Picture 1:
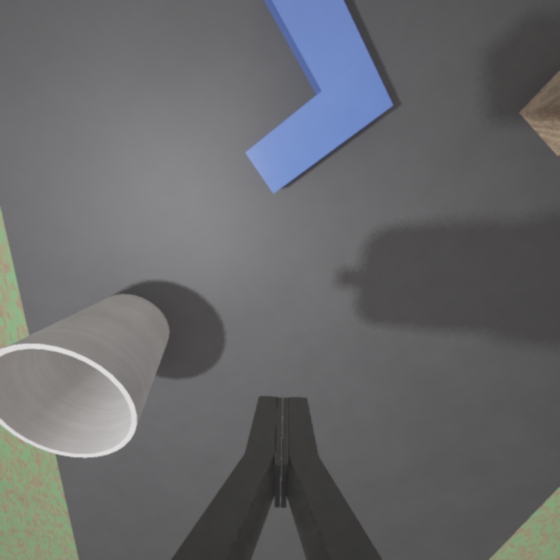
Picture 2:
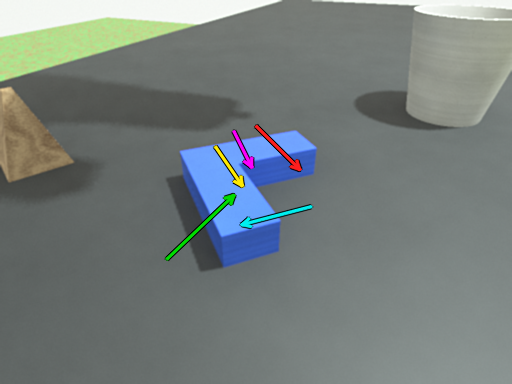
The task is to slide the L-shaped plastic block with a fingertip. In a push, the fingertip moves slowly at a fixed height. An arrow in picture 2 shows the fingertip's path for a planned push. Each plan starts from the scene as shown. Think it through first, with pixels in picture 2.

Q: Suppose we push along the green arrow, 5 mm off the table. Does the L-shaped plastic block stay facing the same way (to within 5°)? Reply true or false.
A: Center of mass: (242, 180)
Path: (167, 258) to (233, 195)
The line of the push goes through the center of mass.
The fingertip meets that side 39° from head-on, so it slides along it, and the force ends up right of the center of mass.
That turns it counterclockwise.
Answer: false

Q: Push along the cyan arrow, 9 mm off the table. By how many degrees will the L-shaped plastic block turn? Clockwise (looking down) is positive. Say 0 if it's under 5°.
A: Center of mass: (242, 180)
Path: (310, 206) to (242, 224)
Looking along the push, its line passes 37 mm left of the center of mass.
Pushing on the left turns it clockwise.
Answer: 24
